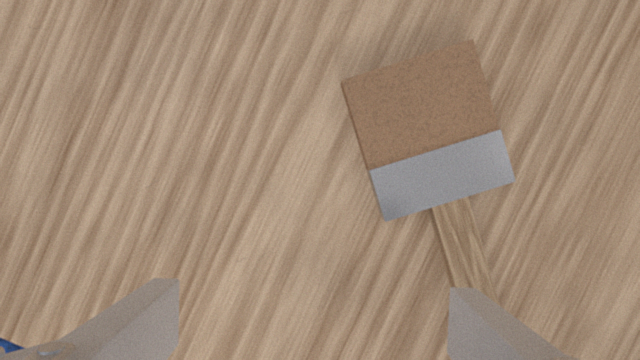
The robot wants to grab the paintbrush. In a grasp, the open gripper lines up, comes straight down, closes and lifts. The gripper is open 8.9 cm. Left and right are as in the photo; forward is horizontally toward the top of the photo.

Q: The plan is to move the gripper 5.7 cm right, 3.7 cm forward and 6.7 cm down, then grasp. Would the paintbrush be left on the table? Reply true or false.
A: false

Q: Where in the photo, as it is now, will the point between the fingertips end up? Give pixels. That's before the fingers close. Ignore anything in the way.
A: (432, 190)

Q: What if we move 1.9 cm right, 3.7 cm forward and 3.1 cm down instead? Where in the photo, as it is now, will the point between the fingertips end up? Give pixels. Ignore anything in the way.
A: (361, 195)
